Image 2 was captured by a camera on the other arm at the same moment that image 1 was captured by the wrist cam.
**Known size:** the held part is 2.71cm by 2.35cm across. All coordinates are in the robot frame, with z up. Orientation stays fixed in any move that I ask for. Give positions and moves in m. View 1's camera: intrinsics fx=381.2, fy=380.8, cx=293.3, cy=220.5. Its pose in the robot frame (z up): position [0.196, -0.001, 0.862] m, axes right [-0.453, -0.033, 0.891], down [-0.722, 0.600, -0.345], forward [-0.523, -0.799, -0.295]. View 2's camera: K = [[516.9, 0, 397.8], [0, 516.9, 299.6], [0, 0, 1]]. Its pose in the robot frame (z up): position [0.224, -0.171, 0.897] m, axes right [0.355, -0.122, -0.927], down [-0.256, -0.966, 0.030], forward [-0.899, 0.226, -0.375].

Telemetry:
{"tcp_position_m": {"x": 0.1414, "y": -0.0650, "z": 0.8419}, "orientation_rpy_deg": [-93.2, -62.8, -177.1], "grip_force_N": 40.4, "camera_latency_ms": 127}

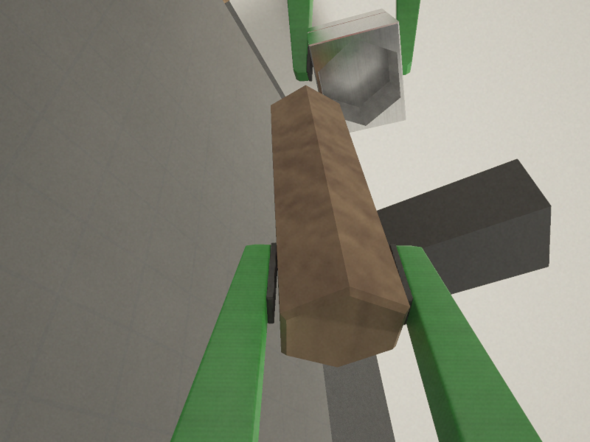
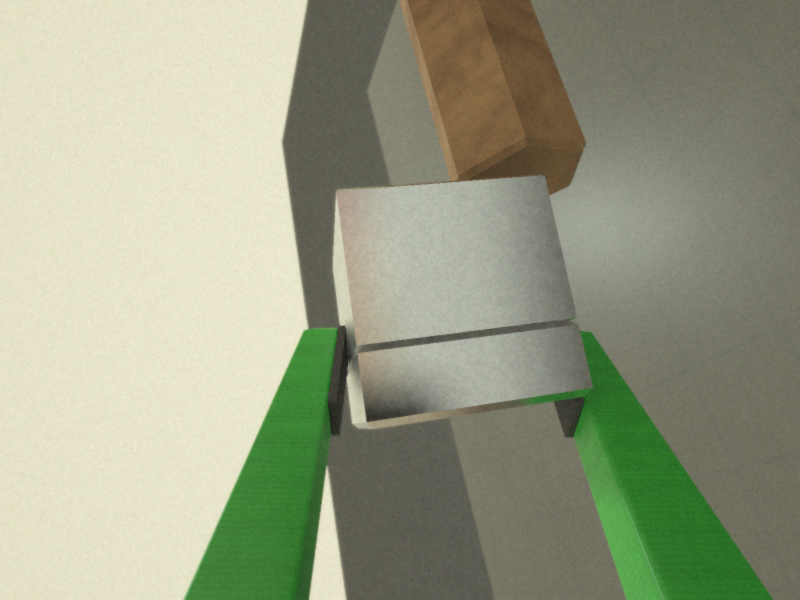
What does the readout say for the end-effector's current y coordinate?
-0.0650

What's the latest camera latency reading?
127 ms
